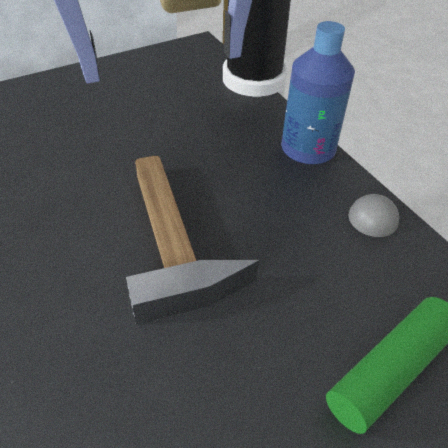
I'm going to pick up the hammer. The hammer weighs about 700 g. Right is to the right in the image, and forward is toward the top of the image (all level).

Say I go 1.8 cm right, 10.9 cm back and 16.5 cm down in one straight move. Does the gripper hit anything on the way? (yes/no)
yes
